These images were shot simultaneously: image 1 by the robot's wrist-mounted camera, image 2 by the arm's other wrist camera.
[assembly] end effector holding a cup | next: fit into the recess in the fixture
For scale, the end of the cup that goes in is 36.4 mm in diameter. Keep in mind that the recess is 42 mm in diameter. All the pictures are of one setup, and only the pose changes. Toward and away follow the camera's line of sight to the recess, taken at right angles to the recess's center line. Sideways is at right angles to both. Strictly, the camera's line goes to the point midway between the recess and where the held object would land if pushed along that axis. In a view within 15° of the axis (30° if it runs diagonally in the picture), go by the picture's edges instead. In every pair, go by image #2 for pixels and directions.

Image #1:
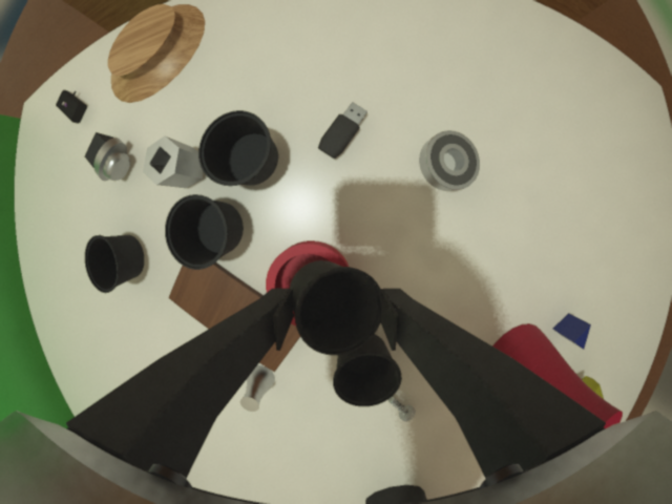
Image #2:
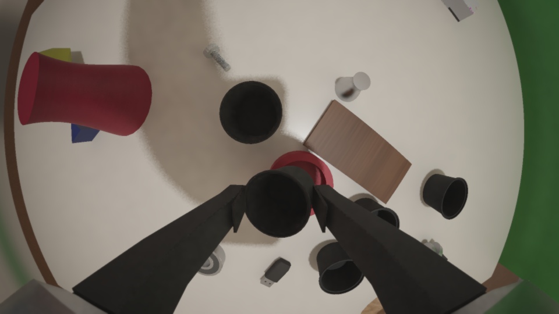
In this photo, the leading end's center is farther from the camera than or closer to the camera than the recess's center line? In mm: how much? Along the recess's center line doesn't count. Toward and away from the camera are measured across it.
2.1 mm closer

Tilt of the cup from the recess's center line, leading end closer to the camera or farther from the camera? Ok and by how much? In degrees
6° farther

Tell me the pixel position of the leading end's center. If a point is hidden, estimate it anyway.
[291, 189]

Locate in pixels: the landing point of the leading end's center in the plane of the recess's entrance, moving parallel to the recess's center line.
[290, 187]

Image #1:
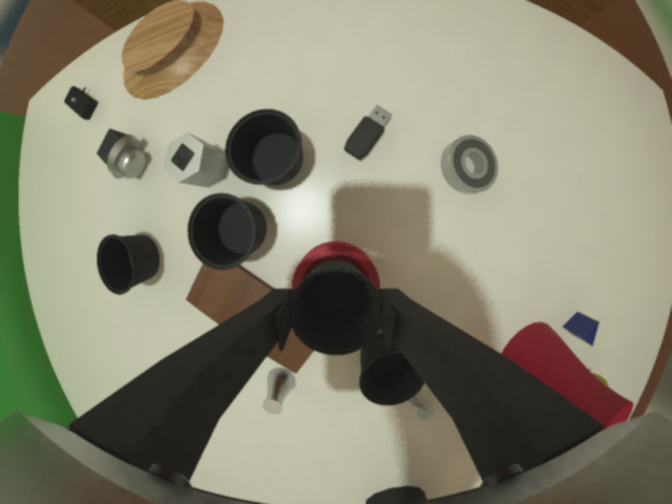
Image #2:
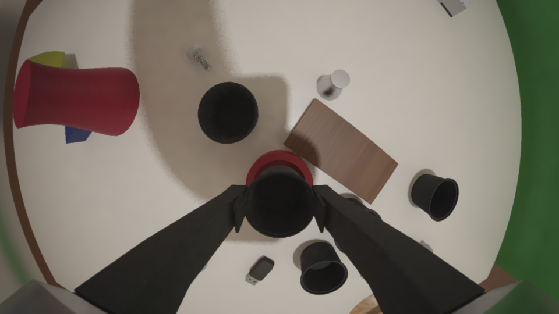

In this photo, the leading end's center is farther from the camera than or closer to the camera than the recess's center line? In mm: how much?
0.0 mm

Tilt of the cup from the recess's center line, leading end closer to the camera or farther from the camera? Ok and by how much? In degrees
0°

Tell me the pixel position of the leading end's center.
[279, 188]

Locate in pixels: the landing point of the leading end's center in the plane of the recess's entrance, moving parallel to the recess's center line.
[279, 186]

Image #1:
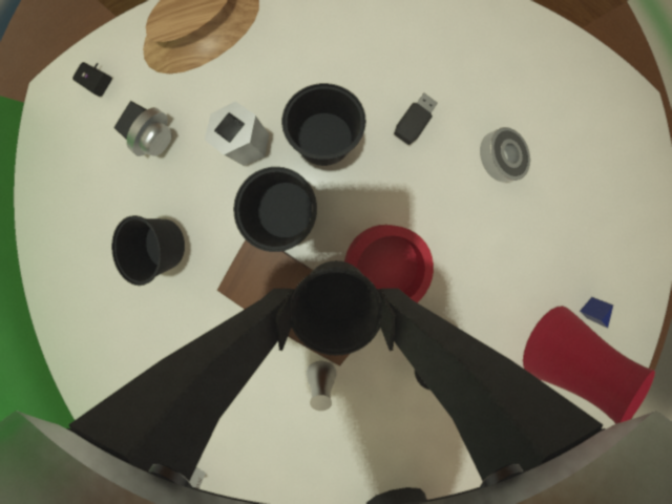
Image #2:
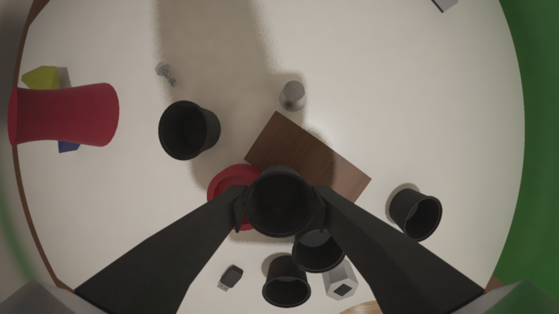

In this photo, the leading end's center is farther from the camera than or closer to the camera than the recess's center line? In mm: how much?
23.2 mm closer

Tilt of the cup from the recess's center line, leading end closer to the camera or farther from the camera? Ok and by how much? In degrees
1° farther

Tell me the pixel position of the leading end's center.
[279, 188]

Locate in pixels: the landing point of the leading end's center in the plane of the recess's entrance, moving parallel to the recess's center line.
[279, 188]

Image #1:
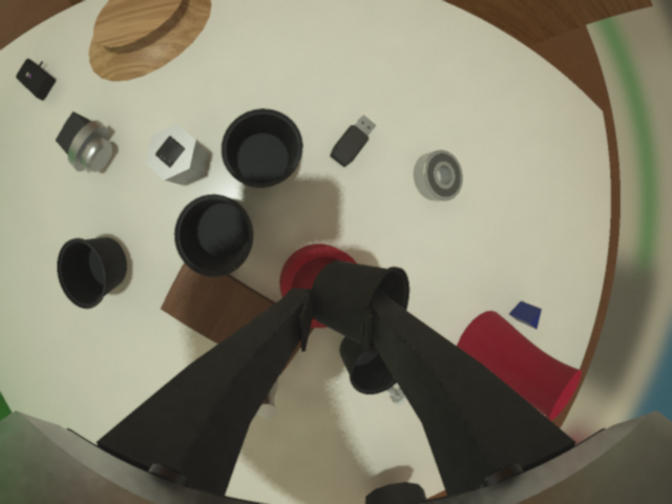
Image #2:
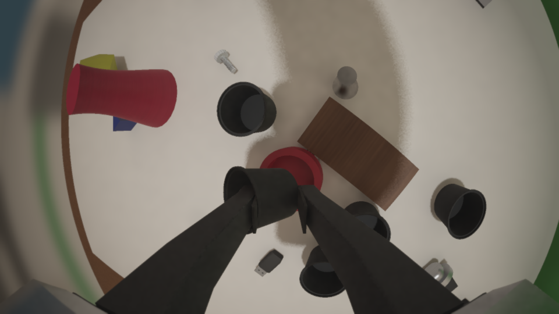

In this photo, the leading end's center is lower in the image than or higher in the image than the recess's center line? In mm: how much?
4.4 mm lower

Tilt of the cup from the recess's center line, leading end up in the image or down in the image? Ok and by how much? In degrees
3° down

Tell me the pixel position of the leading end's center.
[281, 193]

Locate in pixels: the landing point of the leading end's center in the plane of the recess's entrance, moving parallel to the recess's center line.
[288, 186]

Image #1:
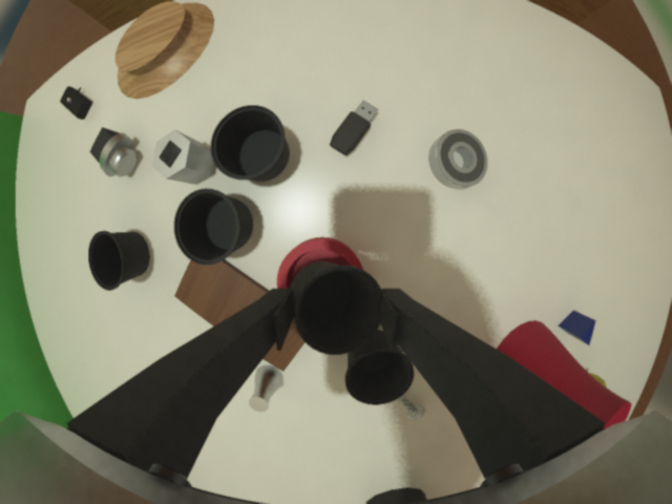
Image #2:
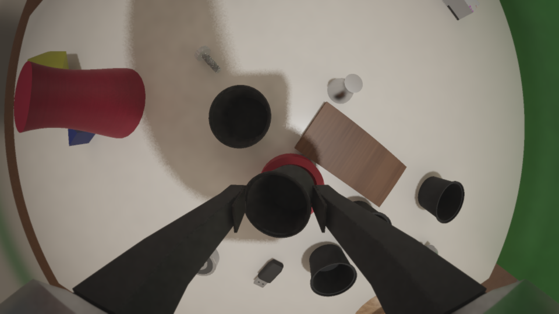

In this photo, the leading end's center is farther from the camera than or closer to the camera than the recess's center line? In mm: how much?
3.5 mm closer

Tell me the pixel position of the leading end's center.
[290, 188]

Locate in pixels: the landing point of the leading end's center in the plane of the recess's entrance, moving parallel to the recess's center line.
[290, 186]

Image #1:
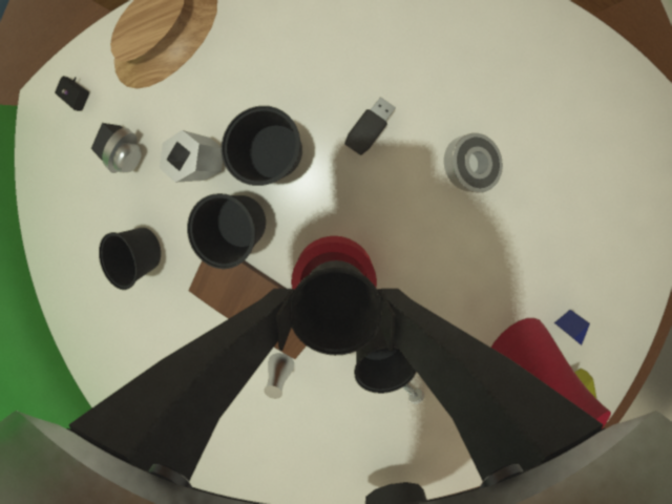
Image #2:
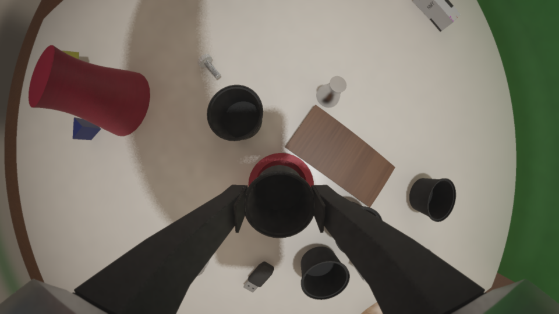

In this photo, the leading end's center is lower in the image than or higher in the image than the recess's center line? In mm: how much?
0.4 mm lower

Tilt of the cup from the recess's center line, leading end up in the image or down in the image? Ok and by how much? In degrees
7° up

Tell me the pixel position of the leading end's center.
[279, 188]

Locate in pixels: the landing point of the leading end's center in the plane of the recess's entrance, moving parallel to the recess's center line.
[279, 186]
